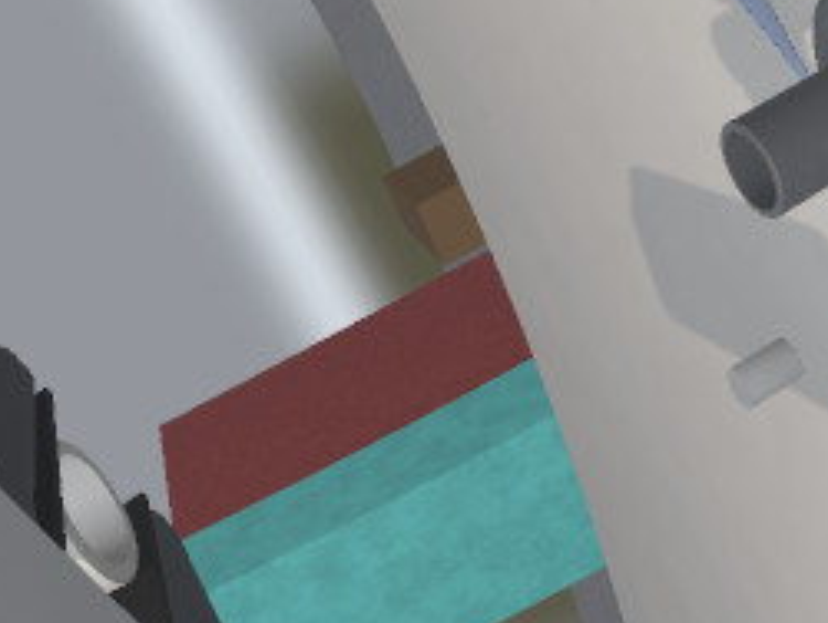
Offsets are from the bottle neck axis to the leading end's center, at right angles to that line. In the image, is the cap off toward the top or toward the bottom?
Top
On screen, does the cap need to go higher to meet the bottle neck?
No
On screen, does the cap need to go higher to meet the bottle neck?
No
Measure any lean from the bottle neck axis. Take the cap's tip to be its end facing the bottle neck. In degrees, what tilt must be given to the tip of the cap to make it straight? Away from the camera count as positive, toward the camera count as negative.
+8°
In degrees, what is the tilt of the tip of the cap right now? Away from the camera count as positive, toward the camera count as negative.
-8°
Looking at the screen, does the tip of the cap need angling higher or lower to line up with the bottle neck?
Lower
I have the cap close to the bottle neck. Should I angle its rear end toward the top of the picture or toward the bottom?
Top
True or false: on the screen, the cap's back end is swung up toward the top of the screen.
False
